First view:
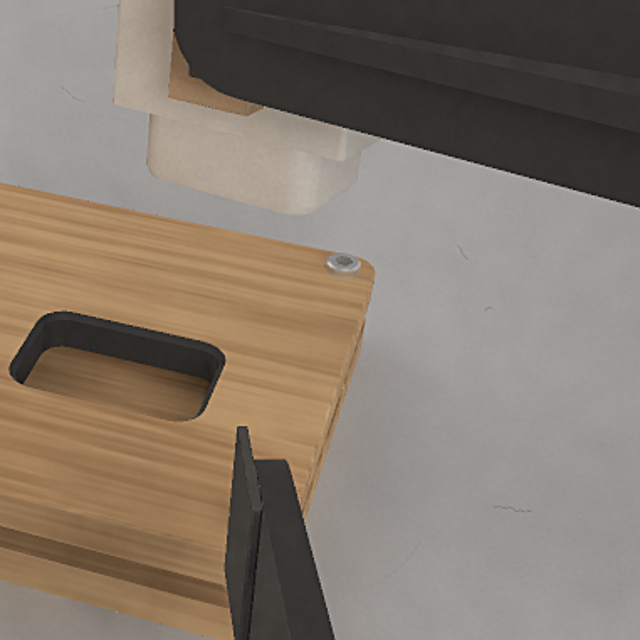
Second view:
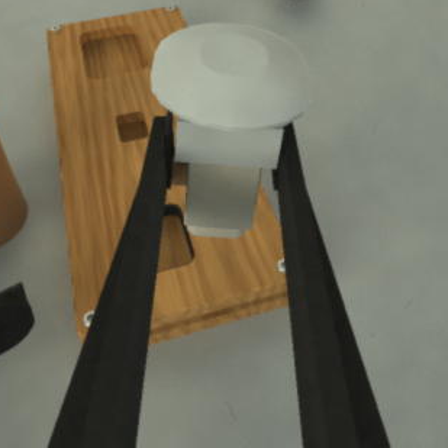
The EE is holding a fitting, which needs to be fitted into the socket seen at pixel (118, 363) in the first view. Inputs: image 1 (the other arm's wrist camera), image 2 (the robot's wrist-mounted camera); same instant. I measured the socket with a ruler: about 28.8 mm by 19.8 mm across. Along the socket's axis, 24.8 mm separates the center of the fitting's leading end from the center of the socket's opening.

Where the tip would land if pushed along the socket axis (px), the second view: (218, 250)
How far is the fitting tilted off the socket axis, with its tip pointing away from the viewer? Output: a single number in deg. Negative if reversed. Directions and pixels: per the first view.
-9
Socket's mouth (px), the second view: (160, 236)
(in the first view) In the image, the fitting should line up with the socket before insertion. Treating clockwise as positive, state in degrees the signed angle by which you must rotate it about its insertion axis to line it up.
-17°
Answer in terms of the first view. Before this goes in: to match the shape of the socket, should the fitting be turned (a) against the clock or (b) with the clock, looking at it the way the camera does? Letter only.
a
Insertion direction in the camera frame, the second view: [0.04, 0.77, 0.63]
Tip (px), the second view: (216, 207)
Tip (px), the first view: (250, 179)
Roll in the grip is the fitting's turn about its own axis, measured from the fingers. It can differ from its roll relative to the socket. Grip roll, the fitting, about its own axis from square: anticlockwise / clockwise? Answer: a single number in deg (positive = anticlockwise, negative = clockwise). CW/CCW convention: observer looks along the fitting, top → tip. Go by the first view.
0
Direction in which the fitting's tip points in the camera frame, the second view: [-0.08, 0.82, 0.56]
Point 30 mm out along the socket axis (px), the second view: (151, 184)
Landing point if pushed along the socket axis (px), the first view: (231, 315)
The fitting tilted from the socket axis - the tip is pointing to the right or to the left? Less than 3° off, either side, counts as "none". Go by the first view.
none
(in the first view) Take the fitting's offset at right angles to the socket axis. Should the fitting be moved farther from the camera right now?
No
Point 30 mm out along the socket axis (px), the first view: (133, 192)
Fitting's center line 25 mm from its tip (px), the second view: (222, 152)
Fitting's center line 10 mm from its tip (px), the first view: (257, 115)
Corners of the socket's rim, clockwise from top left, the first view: (50, 310), (224, 350), (192, 422), (8, 378)
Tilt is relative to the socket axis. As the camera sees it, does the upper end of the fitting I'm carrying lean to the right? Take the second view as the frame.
Yes
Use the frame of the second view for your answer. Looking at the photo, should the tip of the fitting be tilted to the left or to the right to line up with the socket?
To the right.
